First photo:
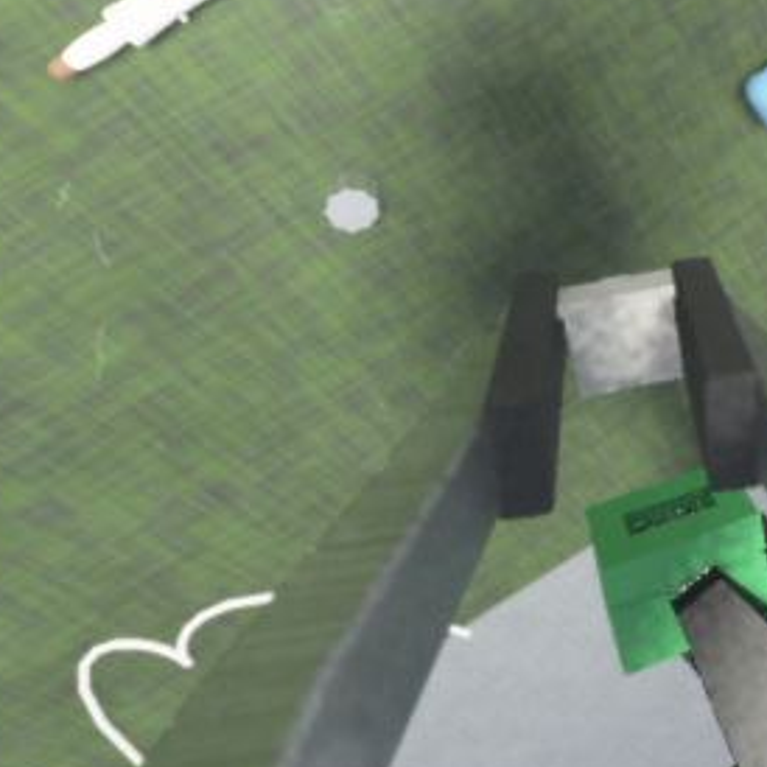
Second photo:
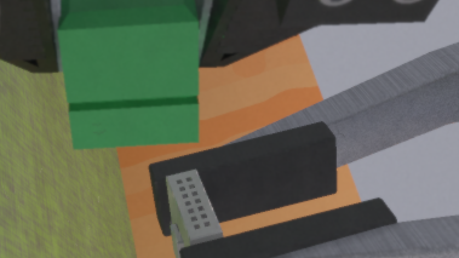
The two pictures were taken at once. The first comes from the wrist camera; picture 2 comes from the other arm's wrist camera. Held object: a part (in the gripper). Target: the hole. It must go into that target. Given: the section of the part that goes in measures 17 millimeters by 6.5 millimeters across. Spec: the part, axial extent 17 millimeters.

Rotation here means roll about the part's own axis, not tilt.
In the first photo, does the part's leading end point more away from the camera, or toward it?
Away
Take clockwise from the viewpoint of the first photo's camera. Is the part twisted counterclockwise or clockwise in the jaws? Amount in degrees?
Clockwise, 0.3°
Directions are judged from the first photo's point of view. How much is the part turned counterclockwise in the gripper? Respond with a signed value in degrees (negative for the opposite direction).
-0.3
